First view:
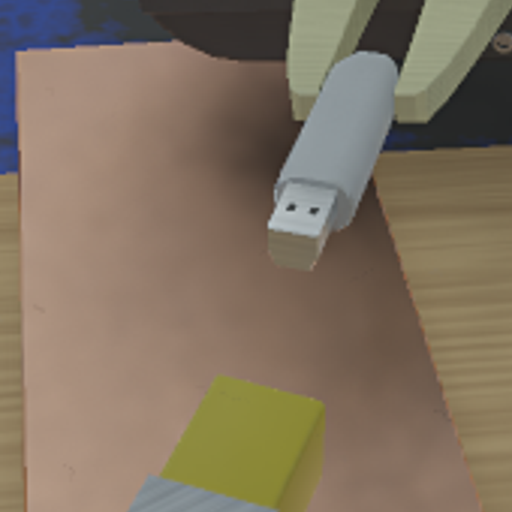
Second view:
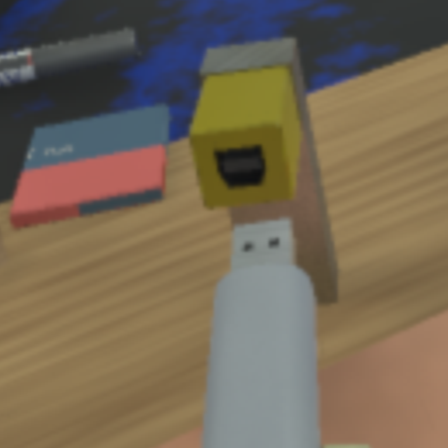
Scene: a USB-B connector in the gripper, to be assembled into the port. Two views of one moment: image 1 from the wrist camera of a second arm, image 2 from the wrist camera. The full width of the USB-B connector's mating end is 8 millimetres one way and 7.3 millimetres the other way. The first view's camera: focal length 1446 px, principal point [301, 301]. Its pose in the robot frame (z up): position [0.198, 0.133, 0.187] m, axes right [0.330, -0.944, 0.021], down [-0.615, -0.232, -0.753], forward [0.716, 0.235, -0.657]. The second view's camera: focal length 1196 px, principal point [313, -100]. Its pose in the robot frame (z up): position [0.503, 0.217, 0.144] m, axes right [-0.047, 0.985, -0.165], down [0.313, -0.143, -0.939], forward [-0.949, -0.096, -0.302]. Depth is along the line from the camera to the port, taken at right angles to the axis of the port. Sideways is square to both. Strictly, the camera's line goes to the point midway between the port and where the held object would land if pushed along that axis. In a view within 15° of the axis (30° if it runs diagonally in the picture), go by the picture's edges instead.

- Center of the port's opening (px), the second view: [241, 167]

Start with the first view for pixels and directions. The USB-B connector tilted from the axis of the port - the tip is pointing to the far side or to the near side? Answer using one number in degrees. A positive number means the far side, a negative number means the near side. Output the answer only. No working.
-1

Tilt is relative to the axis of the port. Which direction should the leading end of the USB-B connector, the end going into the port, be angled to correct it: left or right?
left
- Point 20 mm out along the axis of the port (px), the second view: [227, 236]
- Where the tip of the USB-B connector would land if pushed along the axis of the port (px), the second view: [281, 134]
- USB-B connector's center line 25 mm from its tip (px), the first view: [333, 158]

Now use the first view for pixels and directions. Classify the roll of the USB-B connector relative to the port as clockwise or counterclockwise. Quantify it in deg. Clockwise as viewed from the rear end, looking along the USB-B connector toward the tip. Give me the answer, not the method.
1° clockwise
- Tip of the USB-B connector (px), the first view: [292, 250]
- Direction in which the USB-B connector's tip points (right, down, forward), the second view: [-0.02, -0.30, 0.95]
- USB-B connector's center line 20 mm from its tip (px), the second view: [264, 335]
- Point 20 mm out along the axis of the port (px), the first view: [317, 332]
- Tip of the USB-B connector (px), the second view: [266, 243]
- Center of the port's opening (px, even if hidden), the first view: [270, 425]
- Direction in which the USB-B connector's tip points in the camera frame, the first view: [-0.26, 0.63, -0.73]
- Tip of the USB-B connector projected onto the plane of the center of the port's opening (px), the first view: [216, 384]

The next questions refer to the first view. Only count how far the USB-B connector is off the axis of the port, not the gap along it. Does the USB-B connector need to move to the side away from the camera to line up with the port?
Yes

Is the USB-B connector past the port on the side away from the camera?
No
